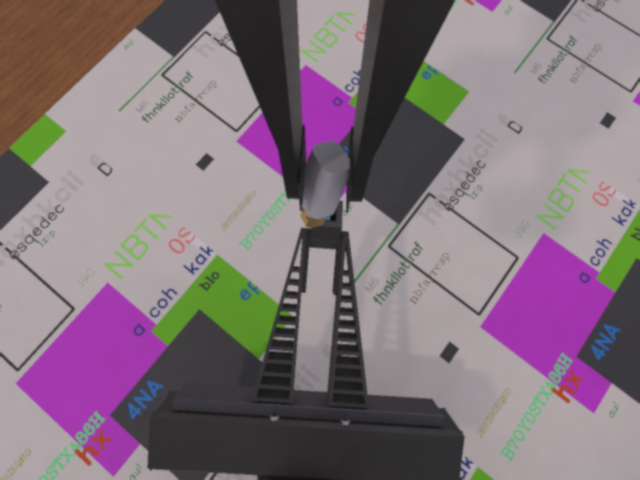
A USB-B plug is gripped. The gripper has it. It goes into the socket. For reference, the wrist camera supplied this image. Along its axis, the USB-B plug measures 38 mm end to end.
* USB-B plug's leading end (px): (310, 219)
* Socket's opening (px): (327, 212)
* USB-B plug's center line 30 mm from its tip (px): (326, 172)
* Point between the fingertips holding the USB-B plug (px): (325, 183)
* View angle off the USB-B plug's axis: 34°
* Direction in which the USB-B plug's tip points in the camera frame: [-0.19, 0.49, 0.85]
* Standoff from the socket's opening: 9.6 mm
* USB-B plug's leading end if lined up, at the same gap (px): (330, 201)
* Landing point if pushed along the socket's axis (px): (309, 230)
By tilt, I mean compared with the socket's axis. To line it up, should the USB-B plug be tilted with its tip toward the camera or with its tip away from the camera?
Tilt it 4° with its tip away from the camera.
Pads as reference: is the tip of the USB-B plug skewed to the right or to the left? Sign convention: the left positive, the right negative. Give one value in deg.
11
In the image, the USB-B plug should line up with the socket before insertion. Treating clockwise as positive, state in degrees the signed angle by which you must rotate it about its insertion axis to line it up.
+28°
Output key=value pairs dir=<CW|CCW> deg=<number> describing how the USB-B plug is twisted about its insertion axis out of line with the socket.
dir=CCW deg=28
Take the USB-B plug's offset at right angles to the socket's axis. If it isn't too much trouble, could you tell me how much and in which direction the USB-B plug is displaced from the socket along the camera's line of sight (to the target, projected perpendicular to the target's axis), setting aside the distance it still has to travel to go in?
10.1 mm toward the camera
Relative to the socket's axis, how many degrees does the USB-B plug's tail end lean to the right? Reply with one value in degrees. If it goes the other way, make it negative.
6
